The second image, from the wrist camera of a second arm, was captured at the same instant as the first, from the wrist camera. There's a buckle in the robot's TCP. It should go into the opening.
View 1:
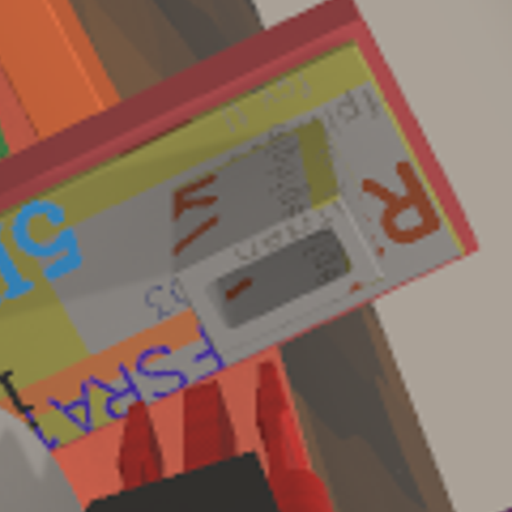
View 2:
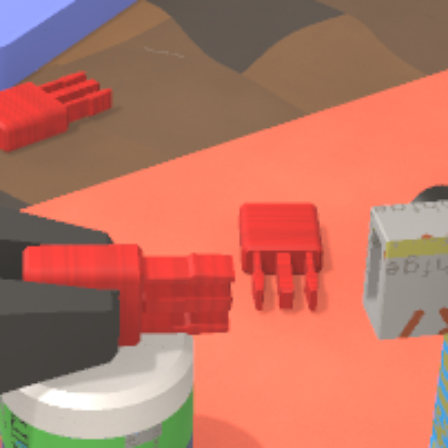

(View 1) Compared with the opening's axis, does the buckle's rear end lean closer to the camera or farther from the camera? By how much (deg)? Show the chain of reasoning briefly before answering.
If it were straight, the buckle would be seen about 37° from end-on
It's seen about 33° from end-on
Its rear end leans 37 - 33 = 4° closer to the camera, so its leading end points farther from the camera
Answer: 4 degrees closer

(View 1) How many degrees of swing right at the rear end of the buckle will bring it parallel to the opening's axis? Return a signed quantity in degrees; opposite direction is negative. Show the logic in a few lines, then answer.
Leading end at [210, 410]
10 mm back along its center line: [212, 484]
If it were straight, that would be at [213, 492]
The difference has a component of 0.1 px right
At about 11.59 px/mm, that's 0.1 / 11.59 = 0.0 mm
Its rear end leans asin(0.0 / 10) = 0° that way
Answer: 0

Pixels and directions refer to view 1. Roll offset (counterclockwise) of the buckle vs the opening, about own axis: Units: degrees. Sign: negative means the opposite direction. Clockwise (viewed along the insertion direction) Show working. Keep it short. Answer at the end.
Across its leading end, its midline runs from [137, 432] to [283, 387]
Matched to the opening, that would run from [142, 444] to [278, 376]
So it's rolled about 9° clockwise
Answer: -9

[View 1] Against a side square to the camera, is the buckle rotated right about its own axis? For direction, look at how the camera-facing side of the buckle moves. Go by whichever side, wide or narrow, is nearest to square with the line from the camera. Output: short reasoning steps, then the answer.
Across its leading end, its midline runs from [137, 432] to [283, 387]
Square to the camera, that would run from [133, 411] to [286, 408]
So it's rolled about 16° left
Answer: no

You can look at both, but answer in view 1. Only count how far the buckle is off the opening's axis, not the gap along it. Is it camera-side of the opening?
Yes.
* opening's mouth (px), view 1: [278, 278]
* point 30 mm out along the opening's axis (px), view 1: [305, 475]
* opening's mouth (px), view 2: [373, 273]
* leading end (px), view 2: [230, 293]
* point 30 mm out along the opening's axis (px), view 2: [211, 287]
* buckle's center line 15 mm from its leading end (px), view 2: [149, 295]
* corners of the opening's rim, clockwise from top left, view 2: [373, 225], [382, 245], [374, 320], [366, 300]
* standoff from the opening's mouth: 25.1 mm
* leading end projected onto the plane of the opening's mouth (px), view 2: [362, 282]
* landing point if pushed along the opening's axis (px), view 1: [204, 256]

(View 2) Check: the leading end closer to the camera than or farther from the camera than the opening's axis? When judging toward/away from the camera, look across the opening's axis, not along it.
farther

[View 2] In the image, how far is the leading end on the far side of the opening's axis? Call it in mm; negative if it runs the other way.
8.8

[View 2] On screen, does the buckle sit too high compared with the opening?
No

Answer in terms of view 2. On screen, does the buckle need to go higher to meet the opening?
Yes
